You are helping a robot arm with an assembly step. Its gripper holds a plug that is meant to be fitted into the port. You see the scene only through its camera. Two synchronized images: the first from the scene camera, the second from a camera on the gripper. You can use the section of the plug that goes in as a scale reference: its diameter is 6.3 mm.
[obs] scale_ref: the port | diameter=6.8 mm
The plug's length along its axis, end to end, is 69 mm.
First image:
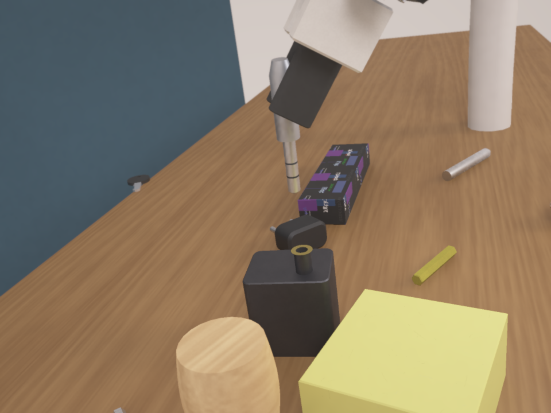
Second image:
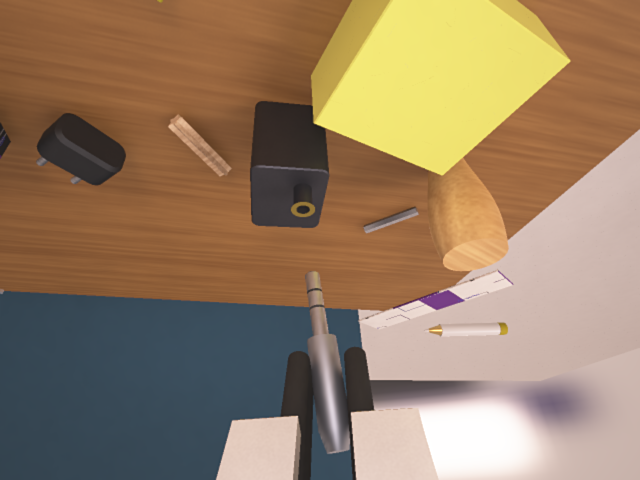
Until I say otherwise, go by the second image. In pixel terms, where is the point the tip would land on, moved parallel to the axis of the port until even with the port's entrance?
(309, 209)

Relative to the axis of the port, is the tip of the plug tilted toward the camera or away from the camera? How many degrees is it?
Away, 0.7°

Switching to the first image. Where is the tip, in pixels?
(294, 191)

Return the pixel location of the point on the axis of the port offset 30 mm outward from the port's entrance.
(295, 199)

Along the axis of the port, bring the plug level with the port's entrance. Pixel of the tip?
(302, 252)

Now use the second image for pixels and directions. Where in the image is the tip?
(311, 273)

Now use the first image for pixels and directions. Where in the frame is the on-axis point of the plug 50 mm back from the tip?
(283, 98)

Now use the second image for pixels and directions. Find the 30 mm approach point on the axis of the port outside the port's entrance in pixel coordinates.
(304, 262)

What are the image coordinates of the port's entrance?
(303, 209)

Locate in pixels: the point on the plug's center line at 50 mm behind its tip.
(329, 392)

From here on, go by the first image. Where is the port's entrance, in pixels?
(301, 249)

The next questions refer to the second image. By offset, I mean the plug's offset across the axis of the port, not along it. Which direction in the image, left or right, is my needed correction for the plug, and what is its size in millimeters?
Left, 3 mm

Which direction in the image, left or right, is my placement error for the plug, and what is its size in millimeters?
Right, 3 mm

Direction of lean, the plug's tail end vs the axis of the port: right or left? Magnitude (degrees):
Right, 5.4°

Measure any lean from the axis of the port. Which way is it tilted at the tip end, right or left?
left
